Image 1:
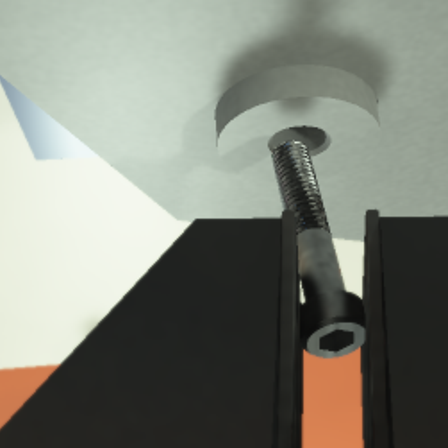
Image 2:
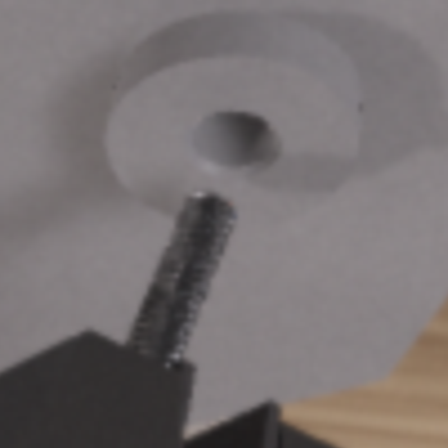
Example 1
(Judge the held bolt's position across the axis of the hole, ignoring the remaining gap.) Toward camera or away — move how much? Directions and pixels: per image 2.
2.1 mm toward the camera.
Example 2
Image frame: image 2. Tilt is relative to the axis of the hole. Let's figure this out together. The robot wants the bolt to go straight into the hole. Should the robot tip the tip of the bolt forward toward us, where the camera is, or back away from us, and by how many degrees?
Back away from us, 7.8 degrees.
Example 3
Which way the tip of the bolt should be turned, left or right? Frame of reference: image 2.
It should be turned to the left.
